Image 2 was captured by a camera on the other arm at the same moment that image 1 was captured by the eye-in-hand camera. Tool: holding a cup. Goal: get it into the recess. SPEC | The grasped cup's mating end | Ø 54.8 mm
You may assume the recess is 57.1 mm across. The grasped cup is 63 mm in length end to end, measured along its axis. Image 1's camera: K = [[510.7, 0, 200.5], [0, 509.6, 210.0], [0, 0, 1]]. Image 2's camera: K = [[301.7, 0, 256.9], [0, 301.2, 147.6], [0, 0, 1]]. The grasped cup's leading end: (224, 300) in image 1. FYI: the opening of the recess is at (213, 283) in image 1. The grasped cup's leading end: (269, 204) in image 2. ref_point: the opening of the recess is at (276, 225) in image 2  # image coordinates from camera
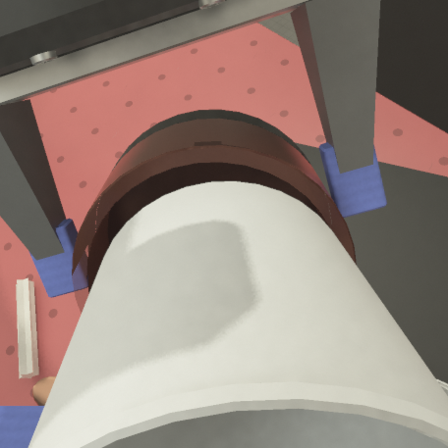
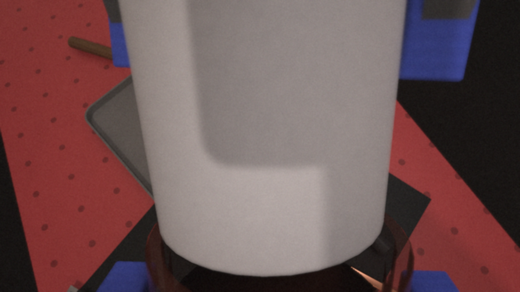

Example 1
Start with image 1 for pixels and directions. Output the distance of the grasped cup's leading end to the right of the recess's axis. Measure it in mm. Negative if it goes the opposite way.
2.2
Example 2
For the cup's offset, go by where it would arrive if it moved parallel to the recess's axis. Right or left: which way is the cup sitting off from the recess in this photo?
right
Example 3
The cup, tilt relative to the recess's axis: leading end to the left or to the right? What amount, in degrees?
Left, 2°
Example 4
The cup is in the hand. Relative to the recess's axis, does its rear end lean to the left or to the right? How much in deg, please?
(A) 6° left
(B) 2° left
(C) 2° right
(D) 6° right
C
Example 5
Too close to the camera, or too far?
Too far.
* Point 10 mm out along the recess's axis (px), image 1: (213, 308)
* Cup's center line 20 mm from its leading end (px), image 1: (230, 360)
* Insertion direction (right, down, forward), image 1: [0.02, -0.38, 0.93]
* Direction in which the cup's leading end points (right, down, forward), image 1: [-0.02, -0.38, 0.93]
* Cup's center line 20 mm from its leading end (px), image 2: (266, 129)
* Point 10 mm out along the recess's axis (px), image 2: (276, 190)
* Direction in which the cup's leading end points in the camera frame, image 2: [0.05, 0.96, 0.27]
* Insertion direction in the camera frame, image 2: [0.01, 0.96, 0.28]
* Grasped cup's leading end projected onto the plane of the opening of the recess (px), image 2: (269, 222)
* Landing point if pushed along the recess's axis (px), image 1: (223, 288)
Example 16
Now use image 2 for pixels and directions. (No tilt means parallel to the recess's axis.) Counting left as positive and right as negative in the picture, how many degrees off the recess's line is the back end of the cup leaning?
2°
